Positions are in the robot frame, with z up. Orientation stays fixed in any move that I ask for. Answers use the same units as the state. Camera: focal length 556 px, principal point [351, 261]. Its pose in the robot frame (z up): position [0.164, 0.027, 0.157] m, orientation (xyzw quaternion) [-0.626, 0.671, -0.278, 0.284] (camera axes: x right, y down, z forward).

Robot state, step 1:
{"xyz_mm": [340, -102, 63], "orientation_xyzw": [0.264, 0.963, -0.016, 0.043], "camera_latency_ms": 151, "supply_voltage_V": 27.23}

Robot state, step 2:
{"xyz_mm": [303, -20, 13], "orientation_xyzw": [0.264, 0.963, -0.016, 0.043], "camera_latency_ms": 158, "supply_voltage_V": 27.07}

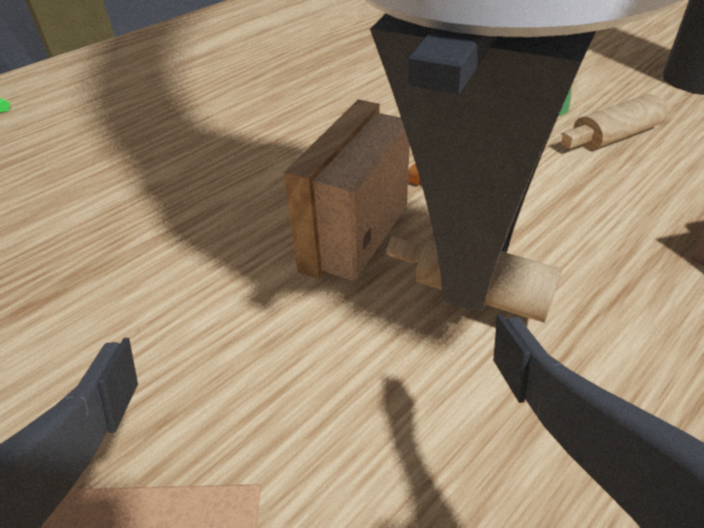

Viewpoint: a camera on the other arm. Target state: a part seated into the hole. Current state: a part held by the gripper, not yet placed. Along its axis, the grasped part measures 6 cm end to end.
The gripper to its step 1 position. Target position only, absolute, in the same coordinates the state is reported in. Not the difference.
[340, -102, 63]

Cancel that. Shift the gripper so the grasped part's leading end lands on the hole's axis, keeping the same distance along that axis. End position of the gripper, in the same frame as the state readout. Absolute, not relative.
[305, -21, 11]
